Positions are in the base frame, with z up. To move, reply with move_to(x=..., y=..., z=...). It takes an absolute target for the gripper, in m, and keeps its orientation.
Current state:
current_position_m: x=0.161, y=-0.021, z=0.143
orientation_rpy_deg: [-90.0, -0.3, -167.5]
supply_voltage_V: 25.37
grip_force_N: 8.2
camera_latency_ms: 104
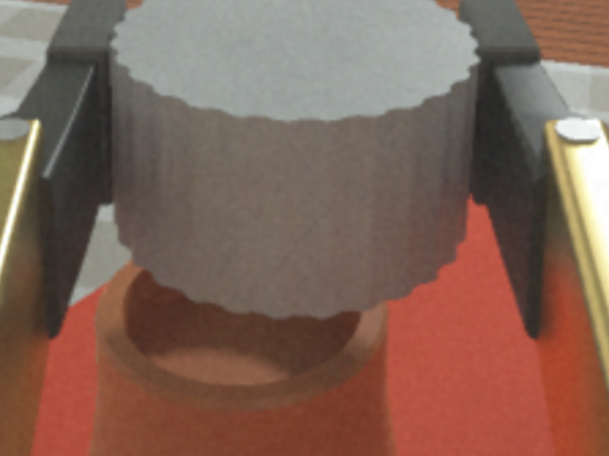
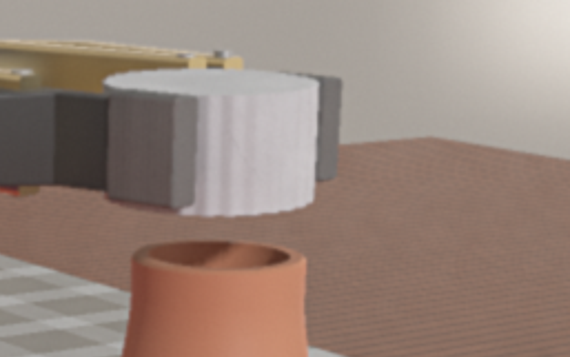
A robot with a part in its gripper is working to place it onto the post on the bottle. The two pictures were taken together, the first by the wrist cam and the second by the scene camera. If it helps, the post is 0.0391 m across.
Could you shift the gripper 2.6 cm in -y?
move_to(x=0.161, y=-0.047, z=0.143)
